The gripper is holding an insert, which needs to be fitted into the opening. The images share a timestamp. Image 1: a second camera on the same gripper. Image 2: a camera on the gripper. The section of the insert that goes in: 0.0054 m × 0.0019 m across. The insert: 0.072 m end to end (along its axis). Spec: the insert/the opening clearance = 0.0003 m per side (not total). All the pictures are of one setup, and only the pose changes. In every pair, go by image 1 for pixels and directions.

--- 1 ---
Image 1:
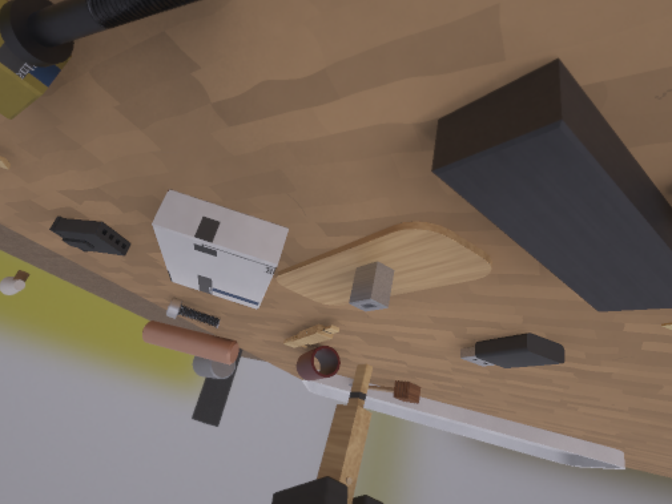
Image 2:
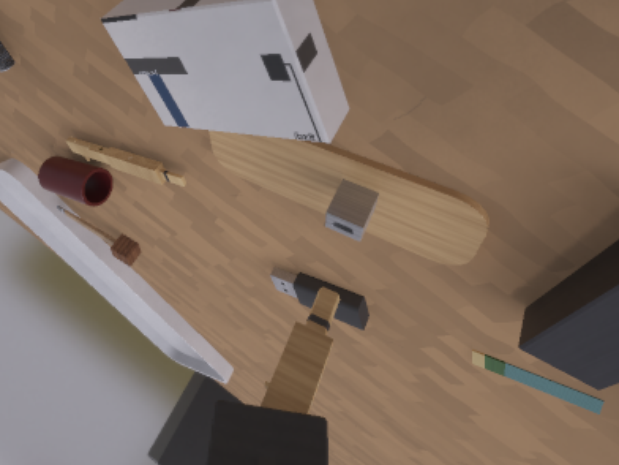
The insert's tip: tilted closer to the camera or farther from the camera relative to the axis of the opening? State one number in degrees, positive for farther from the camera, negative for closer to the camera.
7.5
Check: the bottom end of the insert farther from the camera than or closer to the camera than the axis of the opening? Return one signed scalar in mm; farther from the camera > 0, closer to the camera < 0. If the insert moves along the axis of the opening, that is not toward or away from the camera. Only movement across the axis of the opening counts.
-3.3
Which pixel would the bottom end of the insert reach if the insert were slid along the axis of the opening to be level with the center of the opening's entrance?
[375, 304]

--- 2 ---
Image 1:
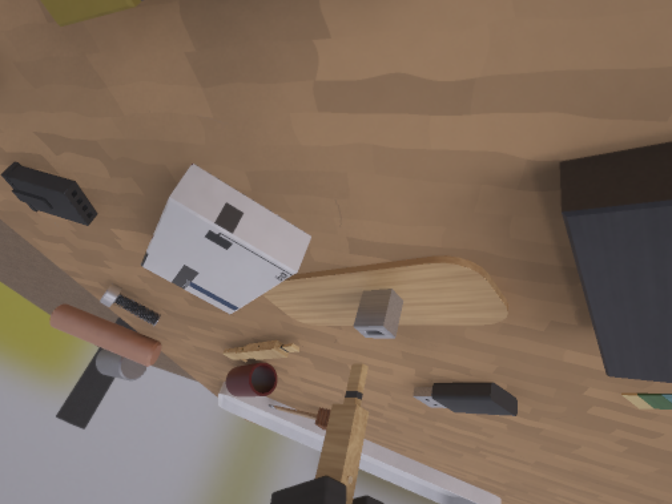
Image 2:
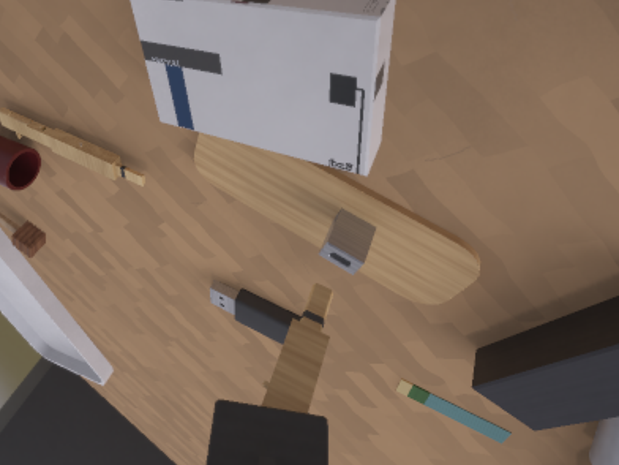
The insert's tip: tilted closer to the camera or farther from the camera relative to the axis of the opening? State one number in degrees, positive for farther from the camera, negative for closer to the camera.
2.0
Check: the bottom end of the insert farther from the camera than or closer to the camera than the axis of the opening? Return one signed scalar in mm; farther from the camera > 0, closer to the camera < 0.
0.1
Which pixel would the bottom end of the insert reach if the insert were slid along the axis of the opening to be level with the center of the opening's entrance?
[367, 331]

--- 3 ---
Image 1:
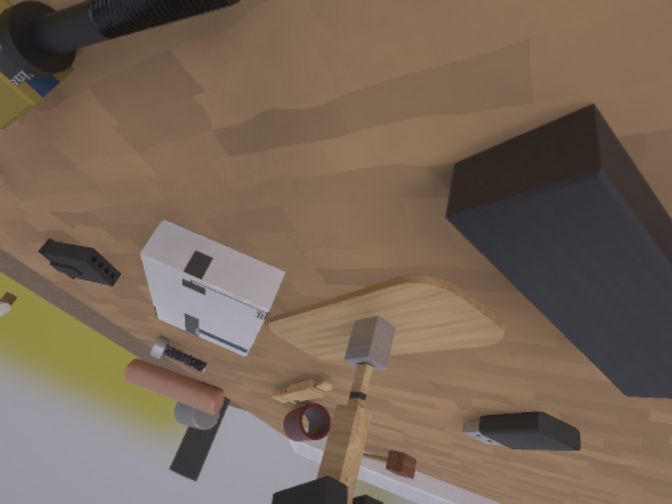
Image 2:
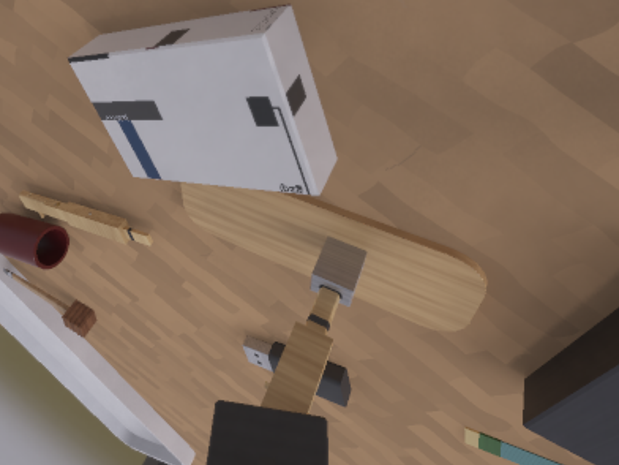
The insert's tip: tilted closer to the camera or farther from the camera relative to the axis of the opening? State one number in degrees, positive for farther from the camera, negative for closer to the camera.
0.0
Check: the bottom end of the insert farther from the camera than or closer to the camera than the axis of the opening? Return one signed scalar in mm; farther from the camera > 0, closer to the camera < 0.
0.0
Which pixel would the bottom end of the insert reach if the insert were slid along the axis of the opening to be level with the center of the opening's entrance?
[364, 365]

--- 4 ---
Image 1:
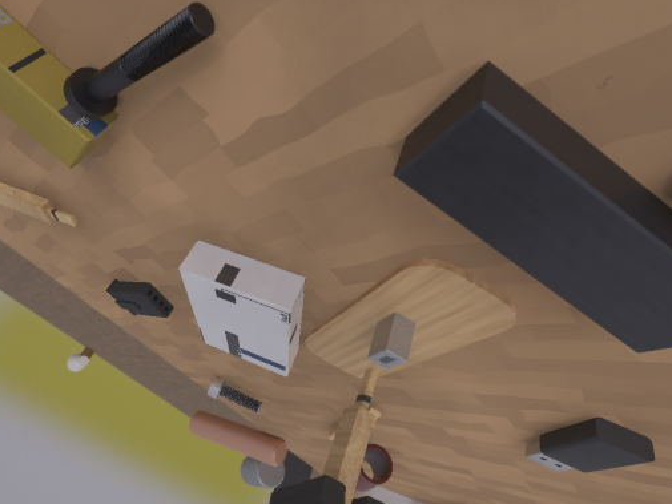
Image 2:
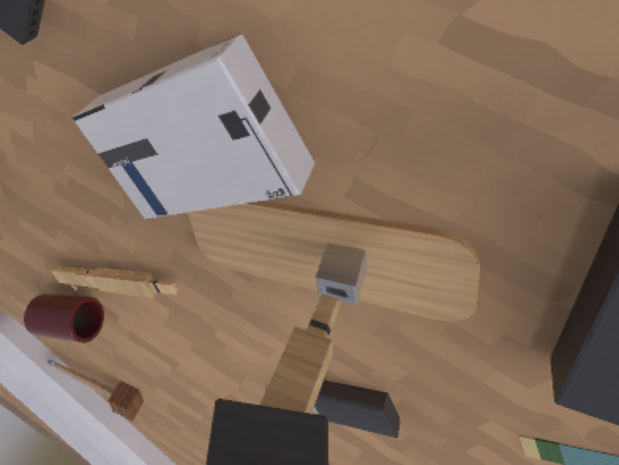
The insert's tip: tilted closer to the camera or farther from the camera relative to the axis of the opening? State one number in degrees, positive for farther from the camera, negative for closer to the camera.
-3.4
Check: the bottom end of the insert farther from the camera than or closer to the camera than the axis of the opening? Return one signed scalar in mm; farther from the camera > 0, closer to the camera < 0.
-1.7
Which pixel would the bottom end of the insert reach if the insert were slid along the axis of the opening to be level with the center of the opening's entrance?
[375, 354]

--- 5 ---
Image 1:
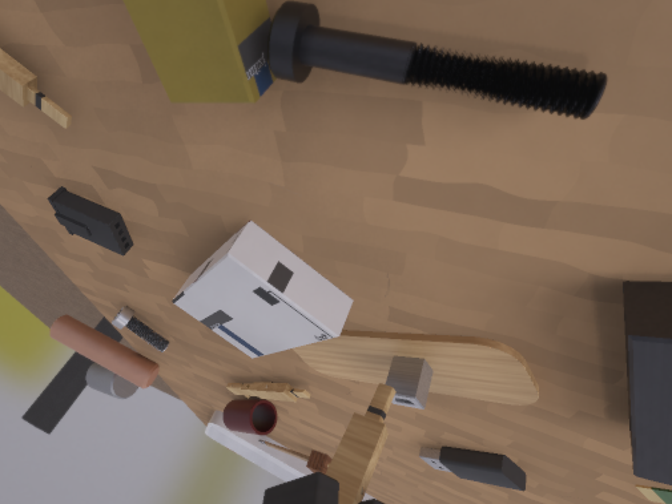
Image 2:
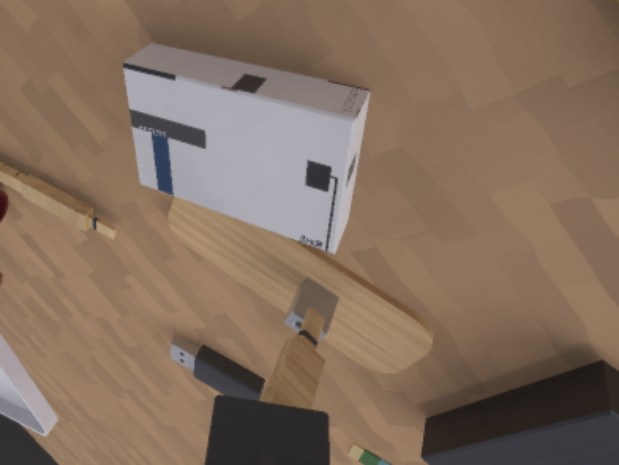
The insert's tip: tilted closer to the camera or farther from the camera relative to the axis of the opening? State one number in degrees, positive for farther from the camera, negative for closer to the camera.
8.0
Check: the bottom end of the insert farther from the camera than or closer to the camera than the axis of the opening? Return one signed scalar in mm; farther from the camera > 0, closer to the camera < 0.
-8.3
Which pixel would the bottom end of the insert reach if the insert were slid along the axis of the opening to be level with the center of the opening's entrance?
[387, 383]
